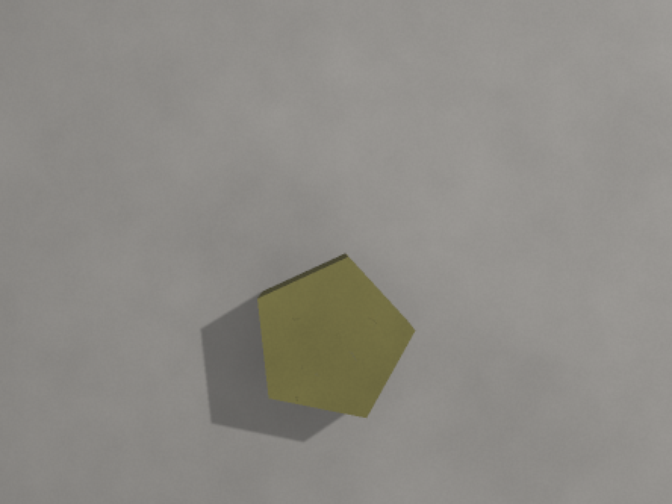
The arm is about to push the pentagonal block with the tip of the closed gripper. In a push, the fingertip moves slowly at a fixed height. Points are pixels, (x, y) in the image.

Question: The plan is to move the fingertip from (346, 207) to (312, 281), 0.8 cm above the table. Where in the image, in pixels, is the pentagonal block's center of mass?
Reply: (330, 335)

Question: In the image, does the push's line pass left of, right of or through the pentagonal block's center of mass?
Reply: Left of it

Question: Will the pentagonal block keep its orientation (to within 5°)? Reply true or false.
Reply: false
